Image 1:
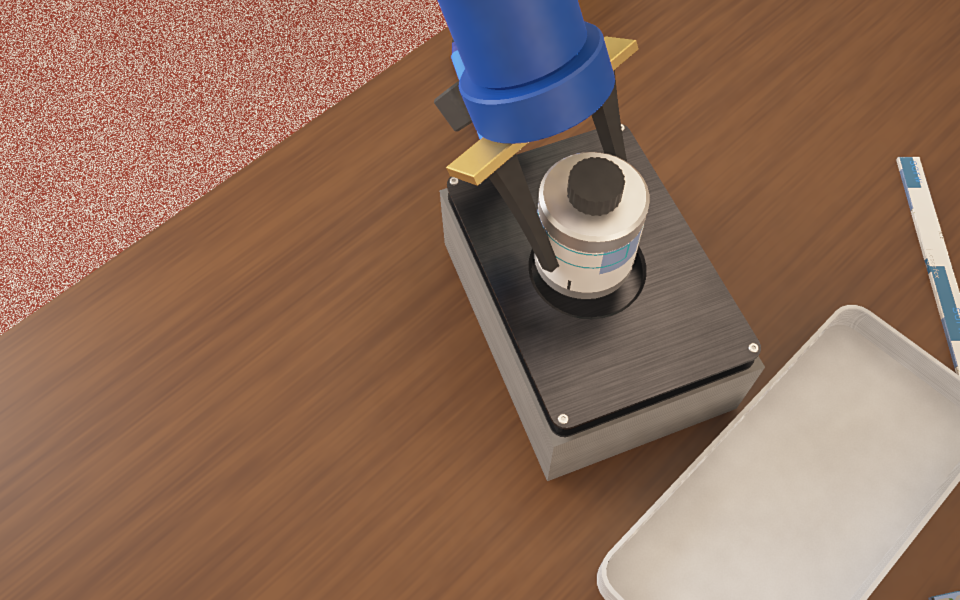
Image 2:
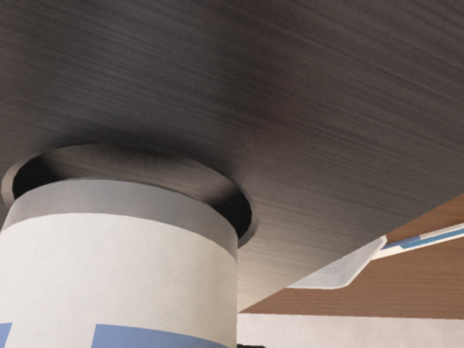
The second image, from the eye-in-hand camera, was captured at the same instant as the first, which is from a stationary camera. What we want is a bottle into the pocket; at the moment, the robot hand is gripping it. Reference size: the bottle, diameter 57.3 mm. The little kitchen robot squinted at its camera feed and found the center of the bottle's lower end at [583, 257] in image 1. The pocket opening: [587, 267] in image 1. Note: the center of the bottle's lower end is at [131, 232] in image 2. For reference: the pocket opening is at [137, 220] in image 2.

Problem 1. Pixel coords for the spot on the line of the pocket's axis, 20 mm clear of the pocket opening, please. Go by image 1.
[590, 248]

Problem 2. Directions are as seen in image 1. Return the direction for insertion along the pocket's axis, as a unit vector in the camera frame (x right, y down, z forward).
[0.03, 0.48, 0.87]

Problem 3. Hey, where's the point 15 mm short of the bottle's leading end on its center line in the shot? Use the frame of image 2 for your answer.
[120, 289]

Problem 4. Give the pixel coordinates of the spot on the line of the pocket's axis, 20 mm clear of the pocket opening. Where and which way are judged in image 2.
[124, 290]

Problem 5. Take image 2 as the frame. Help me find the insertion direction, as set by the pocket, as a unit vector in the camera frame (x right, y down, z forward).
[0.02, -0.82, 0.57]

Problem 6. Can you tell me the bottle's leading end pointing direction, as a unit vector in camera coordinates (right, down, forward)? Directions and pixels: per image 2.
[0.02, -0.82, 0.57]

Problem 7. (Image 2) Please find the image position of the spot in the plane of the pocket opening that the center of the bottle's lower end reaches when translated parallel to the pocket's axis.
[134, 213]

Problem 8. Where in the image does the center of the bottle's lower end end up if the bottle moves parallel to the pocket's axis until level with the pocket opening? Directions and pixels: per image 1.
[582, 263]

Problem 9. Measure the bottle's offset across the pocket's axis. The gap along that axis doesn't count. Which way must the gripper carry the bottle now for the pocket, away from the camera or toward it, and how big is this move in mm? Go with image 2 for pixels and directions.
Away from the camera, 3.8 mm.

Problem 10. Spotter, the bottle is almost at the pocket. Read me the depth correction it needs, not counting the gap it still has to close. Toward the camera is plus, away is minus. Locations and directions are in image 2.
-3.8 mm

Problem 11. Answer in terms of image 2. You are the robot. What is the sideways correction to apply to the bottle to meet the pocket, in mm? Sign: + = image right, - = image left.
+1.1 mm

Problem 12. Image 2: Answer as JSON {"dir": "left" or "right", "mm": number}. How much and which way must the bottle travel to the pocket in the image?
{"dir": "right", "mm": 1.1}

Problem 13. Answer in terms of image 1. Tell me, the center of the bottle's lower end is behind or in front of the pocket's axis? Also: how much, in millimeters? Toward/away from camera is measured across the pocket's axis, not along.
2.2 mm behind

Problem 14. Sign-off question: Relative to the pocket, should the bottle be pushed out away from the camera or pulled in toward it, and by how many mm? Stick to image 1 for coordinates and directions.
In toward the camera, 2.2 mm
